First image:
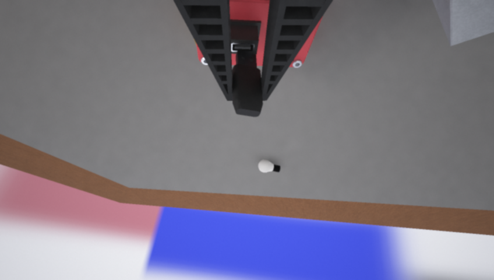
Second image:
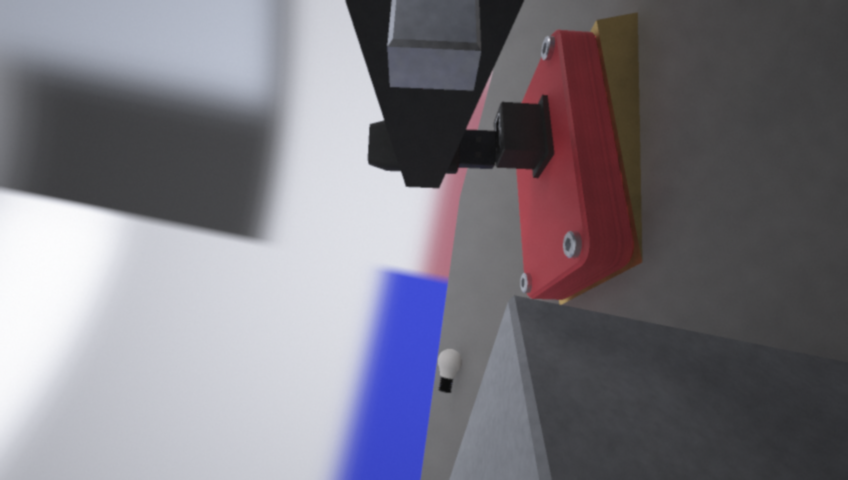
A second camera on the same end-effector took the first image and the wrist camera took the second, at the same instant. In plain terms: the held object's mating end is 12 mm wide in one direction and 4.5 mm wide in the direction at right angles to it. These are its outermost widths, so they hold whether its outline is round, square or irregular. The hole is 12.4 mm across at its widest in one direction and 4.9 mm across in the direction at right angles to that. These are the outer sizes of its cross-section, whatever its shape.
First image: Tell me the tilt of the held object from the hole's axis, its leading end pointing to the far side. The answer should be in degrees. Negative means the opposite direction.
-1
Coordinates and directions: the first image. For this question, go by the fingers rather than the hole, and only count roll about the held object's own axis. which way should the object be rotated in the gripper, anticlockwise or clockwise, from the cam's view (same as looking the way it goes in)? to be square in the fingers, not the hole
anticlockwise
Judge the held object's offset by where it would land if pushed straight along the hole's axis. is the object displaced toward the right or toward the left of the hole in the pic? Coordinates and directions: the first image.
toward the right
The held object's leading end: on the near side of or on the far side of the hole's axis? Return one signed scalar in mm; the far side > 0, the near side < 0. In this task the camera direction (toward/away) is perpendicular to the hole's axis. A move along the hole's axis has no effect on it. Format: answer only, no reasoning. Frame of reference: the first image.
+5.4
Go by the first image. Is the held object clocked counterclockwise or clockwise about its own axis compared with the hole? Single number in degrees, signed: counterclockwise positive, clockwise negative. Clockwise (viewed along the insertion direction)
-14
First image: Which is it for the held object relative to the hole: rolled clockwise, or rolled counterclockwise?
Clockwise
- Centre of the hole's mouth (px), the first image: (242,47)
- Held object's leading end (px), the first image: (245,54)
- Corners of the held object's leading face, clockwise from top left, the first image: (237,49), (256,54), (253,59), (235,55)
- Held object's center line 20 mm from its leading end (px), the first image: (246,80)
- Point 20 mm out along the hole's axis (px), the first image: (243,73)
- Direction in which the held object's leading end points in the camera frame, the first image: [-0.03, -0.91, 0.42]
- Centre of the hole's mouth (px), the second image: (498,135)
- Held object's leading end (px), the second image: (494,150)
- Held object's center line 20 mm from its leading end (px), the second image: (434,147)
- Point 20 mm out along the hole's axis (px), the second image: (436,131)
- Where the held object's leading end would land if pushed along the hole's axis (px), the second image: (494,150)
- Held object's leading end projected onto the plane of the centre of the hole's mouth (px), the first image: (245,54)
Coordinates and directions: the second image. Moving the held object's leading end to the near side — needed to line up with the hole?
Yes
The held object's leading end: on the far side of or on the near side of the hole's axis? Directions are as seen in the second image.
Far side
